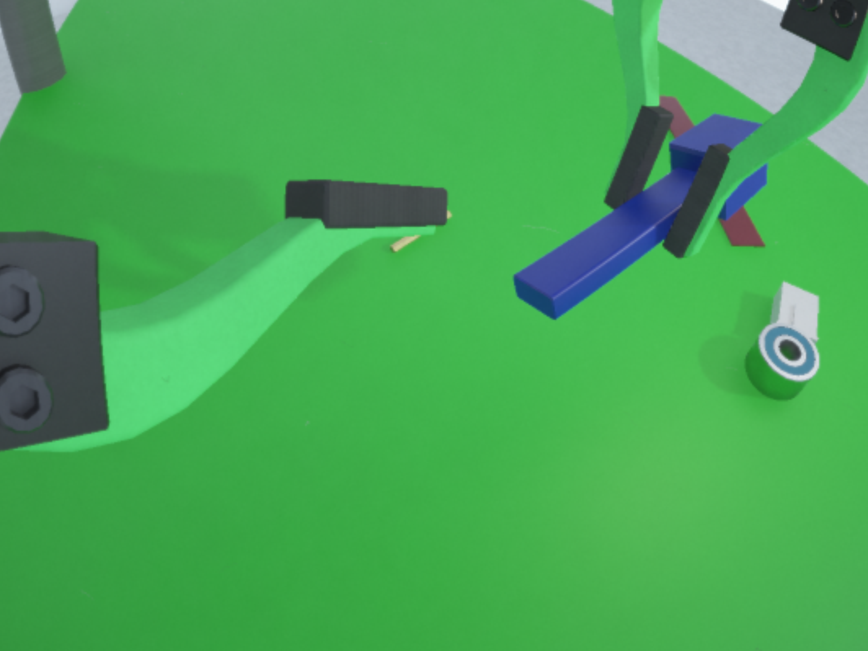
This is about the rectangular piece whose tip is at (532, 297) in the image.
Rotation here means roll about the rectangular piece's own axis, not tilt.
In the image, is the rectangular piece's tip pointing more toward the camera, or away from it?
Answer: Toward
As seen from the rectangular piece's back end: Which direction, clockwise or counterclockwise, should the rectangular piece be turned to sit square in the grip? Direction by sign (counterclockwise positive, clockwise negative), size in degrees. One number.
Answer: 18.3
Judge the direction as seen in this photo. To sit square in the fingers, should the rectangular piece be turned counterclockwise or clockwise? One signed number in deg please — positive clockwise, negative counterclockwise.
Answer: 18.3
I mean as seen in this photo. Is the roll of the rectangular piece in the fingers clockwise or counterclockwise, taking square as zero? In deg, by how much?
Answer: Counterclockwise, 18.3°
